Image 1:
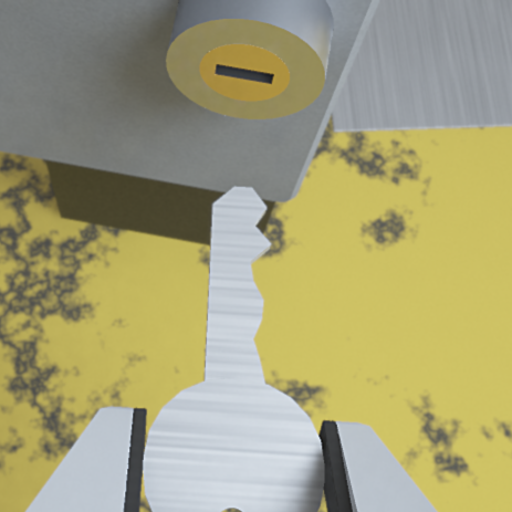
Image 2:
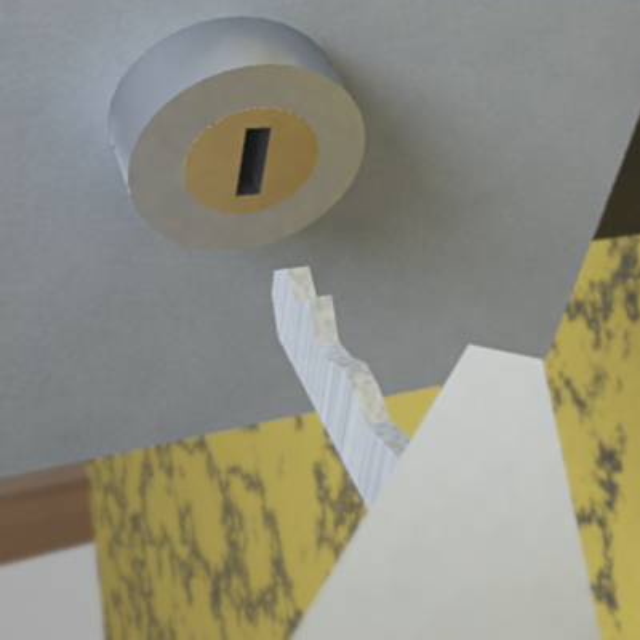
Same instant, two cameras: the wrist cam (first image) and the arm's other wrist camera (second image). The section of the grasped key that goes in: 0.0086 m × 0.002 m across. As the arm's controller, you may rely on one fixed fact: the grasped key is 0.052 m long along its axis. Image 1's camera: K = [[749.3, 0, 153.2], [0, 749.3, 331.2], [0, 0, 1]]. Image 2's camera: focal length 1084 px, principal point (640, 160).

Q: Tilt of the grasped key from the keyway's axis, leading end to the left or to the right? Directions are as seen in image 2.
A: left
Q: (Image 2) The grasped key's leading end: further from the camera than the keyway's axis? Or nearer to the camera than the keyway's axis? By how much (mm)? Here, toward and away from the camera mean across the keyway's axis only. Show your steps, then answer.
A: Image 2: leading end at (283, 280), keyway at (253, 161)
Image 1: leading end at (242, 190), keyway at (244, 73)
Let g be the gap along the axis, d the offset away from image 2's camera, and s the offset to the right in image 2
s ≈ -2.2 mm
In image 2 it looks 11.3 mm out along the axis: 0.66 g + 0.75 d + 0.01 s = 11.3
In image 1 it looks 2.9 mm across the axis (right is positive): -0.91 d + 0.42 s = 2.9
Solving: g = 21.9 mm, d = -4.2 mm
So: nearer, 4.2 mm
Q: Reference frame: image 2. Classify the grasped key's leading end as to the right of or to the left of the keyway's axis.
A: left
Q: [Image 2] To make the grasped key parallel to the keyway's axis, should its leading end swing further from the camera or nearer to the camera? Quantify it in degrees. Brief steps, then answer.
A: If it were straight, the grasped key would be seen about 47° from end-on
It's seen about 40° from end-on
Its rear end leans 47 - 40 = 7° nearer to the camera, so its leading end points further from the camera
So: nearer, 7°
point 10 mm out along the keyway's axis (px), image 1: (233, 128)
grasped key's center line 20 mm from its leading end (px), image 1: (237, 319)
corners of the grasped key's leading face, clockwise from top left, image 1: (234, 186), (252, 187), (250, 193), (233, 192)
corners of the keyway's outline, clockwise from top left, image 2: (245, 127), (271, 126), (260, 194), (235, 196)
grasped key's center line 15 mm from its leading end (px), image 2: (339, 380)
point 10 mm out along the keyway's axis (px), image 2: (280, 218)
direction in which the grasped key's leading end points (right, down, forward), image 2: [-0.54, -0.49, 0.69]
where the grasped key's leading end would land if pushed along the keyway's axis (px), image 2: (220, 142)
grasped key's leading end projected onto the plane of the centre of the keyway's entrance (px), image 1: (265, 62)
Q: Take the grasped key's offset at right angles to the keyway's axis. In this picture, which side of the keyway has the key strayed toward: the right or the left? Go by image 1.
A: It has strayed toward the right.
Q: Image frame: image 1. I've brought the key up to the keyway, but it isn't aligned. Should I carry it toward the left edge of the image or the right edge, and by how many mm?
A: The left edge, 3.0 mm
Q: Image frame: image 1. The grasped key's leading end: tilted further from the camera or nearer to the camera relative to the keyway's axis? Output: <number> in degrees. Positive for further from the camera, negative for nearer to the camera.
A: 0
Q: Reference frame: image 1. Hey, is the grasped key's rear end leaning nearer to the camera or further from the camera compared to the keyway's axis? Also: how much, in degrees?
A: 0°
